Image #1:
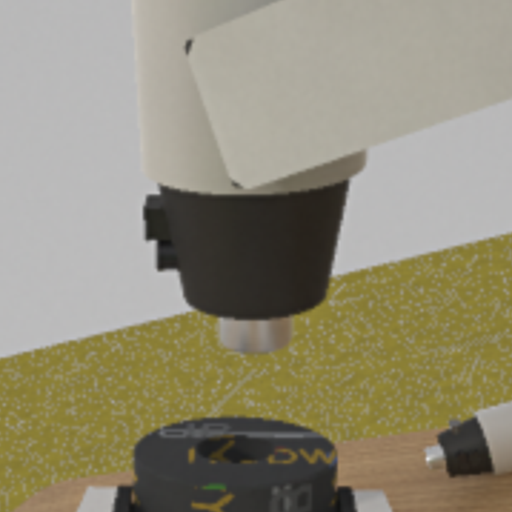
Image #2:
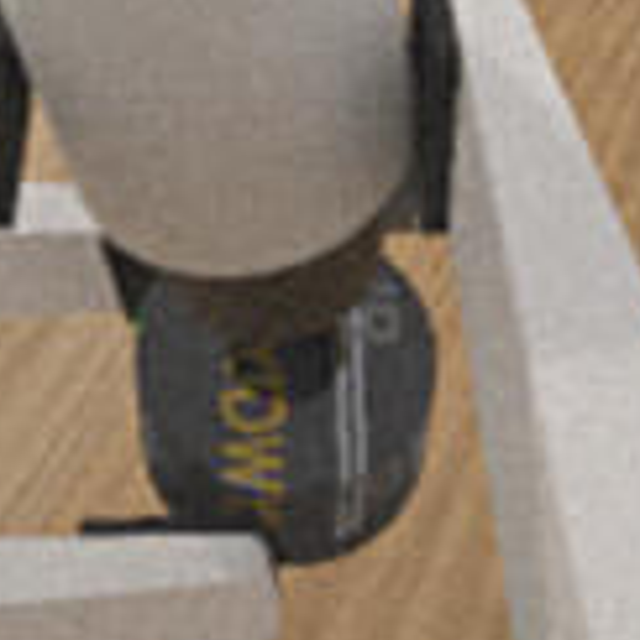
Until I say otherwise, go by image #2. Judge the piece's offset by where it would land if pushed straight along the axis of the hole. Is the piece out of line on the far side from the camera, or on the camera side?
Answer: On the camera side, 2.5 mm.
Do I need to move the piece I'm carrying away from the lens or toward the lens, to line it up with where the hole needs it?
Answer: I need to move it away from the lens.
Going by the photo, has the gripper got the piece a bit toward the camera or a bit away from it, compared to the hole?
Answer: A bit toward the camera, 2.5 mm.
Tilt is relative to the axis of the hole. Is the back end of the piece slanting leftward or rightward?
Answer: It slants leftward.
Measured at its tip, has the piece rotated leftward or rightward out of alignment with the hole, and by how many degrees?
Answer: Rightward, 9°
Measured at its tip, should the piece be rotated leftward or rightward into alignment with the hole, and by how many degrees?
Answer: Leftward, 9°
